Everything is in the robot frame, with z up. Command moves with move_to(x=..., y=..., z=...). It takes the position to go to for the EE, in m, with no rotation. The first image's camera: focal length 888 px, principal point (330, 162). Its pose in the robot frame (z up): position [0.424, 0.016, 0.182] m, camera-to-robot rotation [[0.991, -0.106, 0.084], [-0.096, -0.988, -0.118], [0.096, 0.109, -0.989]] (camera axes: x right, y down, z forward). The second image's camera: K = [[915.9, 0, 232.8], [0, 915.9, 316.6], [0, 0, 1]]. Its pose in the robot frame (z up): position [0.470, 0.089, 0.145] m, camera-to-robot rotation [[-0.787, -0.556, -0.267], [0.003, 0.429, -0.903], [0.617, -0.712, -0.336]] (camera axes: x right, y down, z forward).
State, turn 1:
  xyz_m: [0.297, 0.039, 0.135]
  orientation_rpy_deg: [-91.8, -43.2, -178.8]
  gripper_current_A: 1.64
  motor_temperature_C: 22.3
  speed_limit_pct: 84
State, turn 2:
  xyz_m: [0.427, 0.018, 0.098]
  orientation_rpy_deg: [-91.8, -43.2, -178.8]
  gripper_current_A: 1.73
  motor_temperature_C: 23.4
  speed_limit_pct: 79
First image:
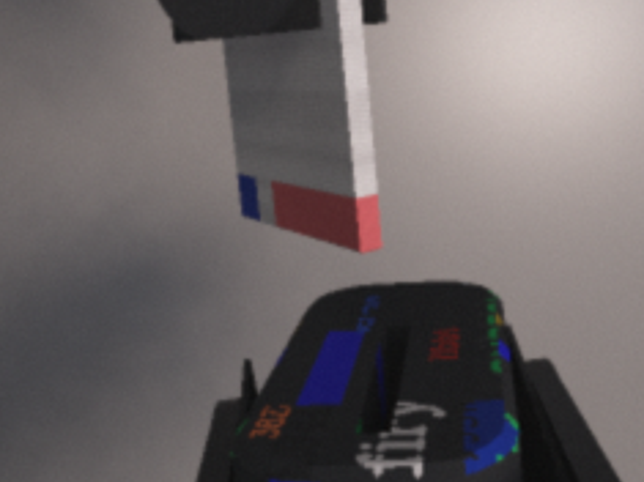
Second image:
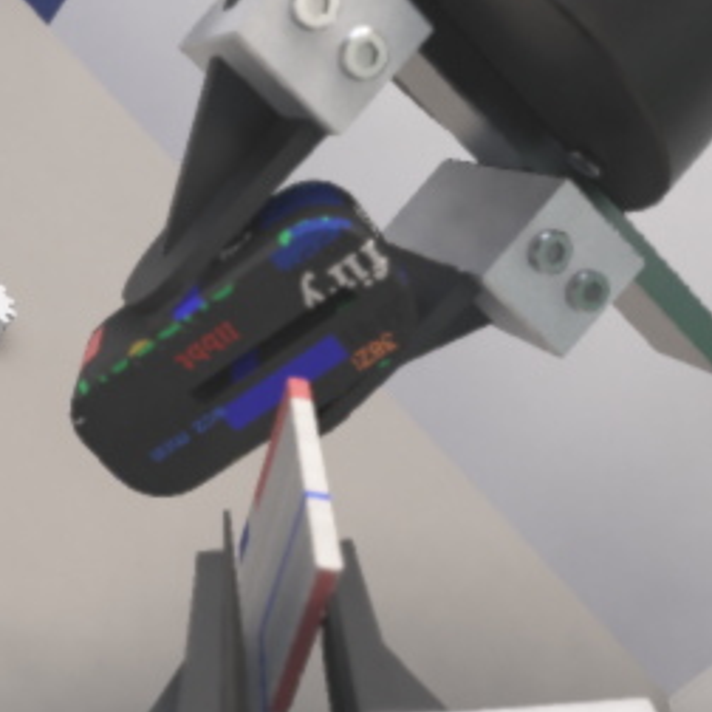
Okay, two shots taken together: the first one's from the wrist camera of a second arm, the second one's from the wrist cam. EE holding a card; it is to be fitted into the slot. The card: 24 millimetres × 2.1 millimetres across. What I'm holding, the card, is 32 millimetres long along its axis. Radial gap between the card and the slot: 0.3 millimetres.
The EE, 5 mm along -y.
move_to(x=0.427, y=0.013, z=0.098)
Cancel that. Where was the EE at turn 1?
[0.297, 0.039, 0.135]
